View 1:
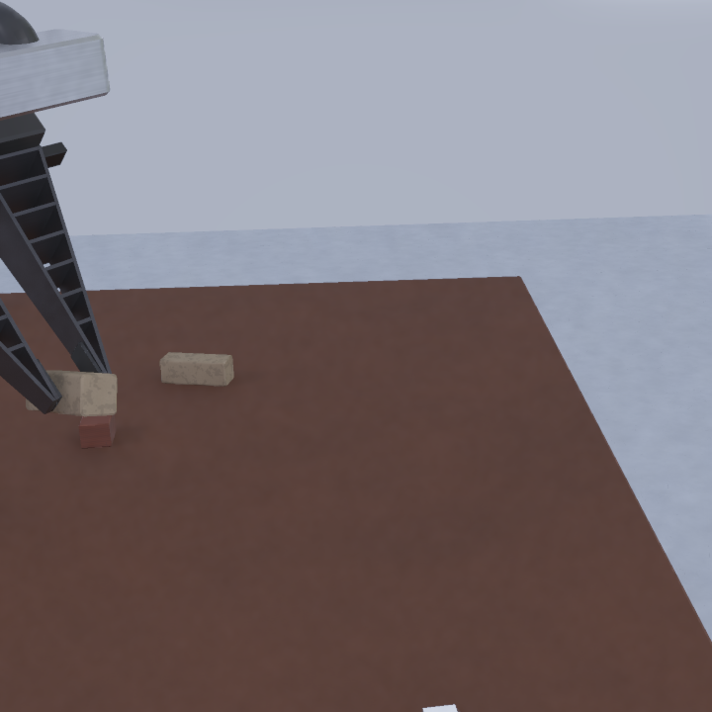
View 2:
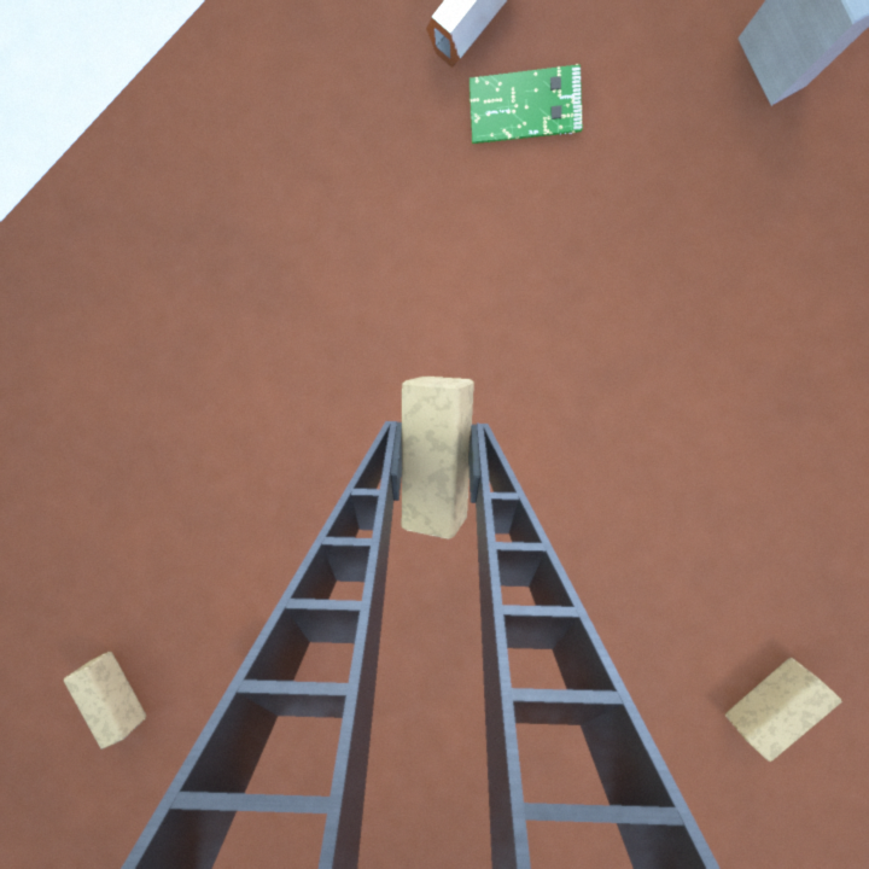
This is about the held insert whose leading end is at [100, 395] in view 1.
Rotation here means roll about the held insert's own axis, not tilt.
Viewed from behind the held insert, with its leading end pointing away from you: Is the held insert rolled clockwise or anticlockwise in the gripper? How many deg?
20 degrees anticlockwise

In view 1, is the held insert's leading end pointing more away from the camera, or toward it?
Toward

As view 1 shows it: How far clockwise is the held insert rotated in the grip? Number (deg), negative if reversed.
20

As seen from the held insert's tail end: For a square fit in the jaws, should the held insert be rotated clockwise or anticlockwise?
Clockwise
